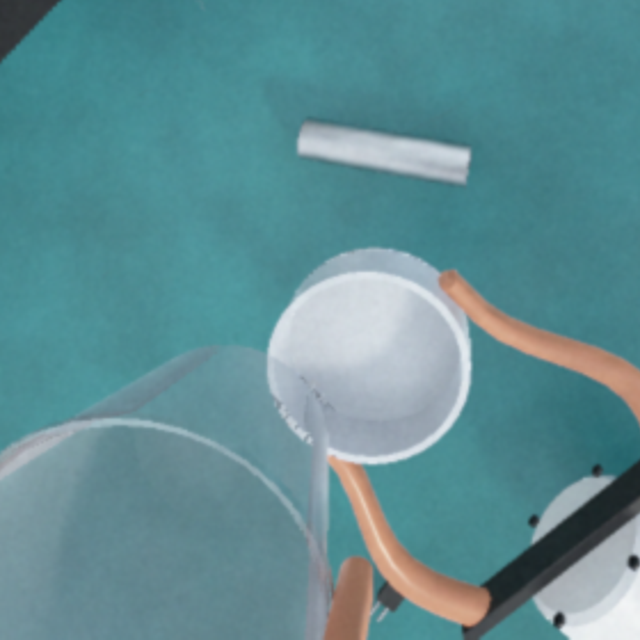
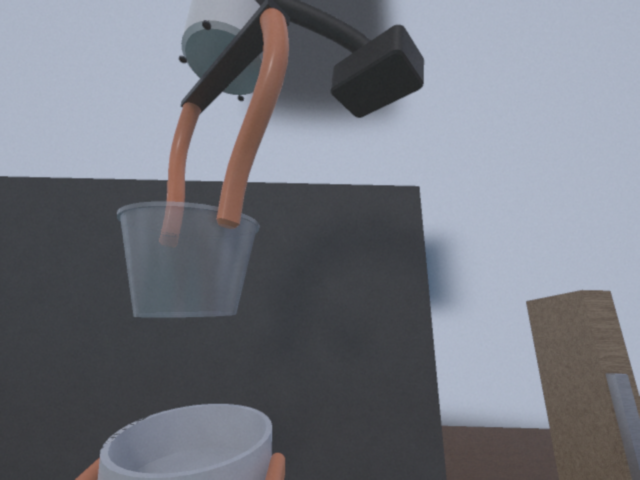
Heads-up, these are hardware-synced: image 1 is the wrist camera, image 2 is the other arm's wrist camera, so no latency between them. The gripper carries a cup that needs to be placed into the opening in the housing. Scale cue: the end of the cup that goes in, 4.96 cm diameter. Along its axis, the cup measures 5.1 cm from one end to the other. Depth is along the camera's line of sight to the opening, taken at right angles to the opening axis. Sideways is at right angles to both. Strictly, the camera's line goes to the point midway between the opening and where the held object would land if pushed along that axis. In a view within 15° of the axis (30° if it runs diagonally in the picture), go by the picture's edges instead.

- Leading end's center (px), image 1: [229, 438]
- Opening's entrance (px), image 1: [368, 369]
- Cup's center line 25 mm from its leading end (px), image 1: [189, 508]
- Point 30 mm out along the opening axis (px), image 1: [354, 424]
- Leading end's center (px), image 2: [188, 315]
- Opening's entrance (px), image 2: [194, 431]
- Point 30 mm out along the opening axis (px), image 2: [198, 357]
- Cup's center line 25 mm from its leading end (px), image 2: [191, 268]
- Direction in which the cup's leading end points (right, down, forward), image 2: [0.00, 0.99, -0.17]
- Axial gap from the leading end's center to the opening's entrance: 47 mm
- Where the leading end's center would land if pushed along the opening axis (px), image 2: [181, 409]
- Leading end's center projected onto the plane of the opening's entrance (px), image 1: [278, 349]
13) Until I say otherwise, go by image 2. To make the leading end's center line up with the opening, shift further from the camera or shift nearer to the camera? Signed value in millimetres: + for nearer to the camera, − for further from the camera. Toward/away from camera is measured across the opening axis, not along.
+29
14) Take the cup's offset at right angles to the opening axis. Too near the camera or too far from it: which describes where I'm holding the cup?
Too far from it.
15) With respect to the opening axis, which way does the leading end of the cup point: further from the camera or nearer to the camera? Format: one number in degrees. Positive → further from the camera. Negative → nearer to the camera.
-1.0
